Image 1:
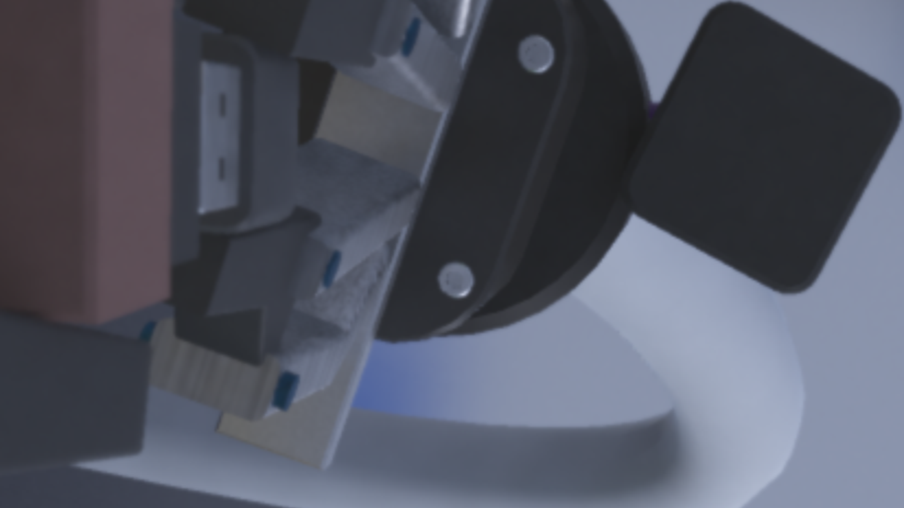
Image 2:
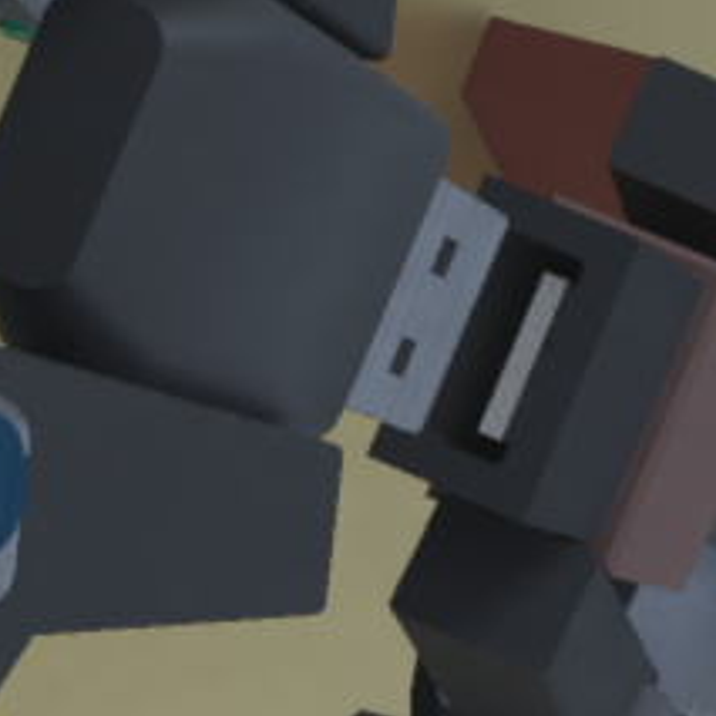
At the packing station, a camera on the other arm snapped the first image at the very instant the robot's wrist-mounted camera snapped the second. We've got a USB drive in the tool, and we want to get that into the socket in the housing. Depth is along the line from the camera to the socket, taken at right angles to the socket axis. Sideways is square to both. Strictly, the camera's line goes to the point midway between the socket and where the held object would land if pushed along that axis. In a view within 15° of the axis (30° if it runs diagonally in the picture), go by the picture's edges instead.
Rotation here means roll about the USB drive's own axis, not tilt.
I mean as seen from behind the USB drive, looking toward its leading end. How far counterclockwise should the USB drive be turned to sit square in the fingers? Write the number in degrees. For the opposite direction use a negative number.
16

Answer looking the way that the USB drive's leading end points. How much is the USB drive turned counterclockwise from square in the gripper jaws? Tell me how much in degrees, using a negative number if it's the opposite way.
-16

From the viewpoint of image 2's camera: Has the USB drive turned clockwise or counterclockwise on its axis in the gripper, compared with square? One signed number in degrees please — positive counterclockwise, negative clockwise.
-16

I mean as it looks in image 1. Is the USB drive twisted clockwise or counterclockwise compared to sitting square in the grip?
Counterclockwise
